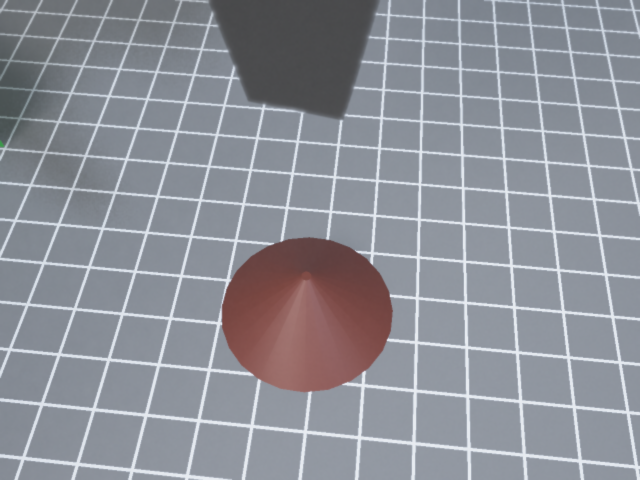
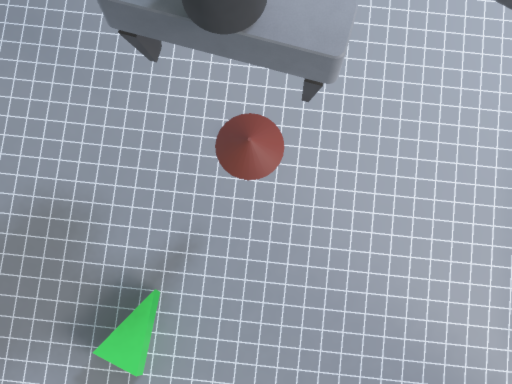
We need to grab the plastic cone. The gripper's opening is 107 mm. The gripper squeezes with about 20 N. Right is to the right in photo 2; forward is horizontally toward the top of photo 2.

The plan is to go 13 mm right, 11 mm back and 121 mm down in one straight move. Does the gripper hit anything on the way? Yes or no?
No
